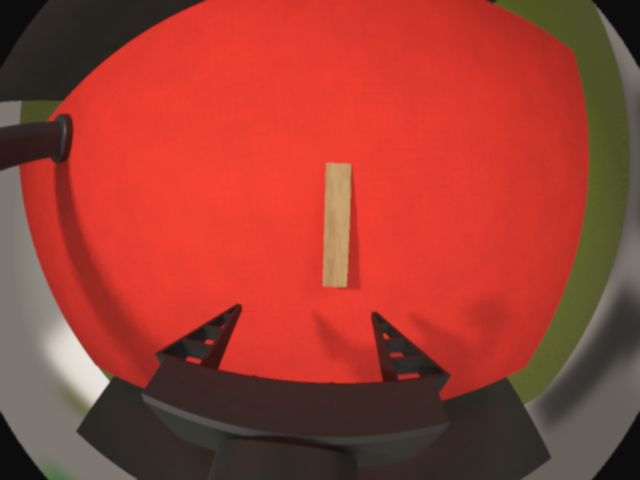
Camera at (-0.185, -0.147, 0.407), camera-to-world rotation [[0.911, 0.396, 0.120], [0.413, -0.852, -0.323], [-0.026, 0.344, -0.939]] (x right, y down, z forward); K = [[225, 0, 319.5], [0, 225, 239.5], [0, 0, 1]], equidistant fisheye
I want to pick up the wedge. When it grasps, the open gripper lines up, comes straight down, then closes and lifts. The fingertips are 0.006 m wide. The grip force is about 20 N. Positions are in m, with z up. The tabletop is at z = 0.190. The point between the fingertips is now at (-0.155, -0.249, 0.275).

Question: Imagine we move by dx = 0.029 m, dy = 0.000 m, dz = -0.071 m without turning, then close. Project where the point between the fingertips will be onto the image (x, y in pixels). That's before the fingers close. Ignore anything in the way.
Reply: (336, 279)

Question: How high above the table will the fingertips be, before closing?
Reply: 0.014 m

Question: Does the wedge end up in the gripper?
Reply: Yes

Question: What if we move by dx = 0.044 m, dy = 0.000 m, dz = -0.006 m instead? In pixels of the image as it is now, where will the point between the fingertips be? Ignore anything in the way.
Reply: (356, 325)

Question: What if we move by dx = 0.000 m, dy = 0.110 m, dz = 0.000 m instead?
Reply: (379, 170)

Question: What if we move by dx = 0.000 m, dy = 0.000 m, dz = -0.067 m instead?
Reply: (310, 270)

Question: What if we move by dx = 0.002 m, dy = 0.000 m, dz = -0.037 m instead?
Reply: (311, 287)

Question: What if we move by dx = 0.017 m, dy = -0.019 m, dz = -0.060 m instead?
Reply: (318, 294)

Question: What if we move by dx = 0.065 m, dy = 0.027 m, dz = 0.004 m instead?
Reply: (399, 316)

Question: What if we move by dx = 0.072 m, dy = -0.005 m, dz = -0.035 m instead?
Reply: (376, 317)

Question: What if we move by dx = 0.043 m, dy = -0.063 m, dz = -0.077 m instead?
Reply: (323, 321)
